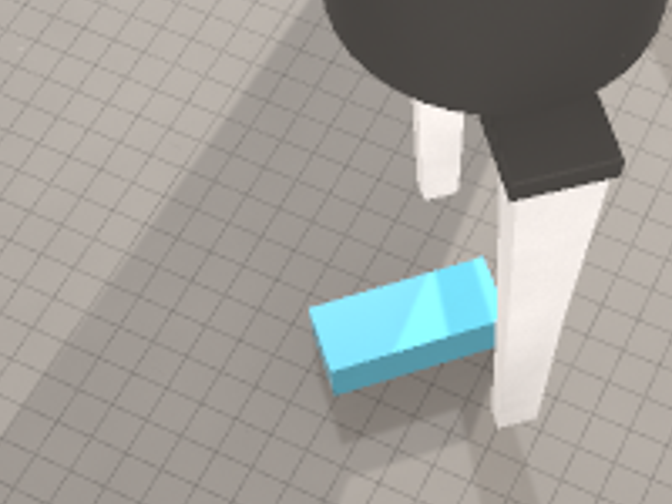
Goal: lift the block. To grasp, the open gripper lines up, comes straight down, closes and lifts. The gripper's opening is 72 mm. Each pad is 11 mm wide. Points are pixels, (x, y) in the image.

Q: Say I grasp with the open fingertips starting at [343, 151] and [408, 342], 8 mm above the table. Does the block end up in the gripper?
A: No.
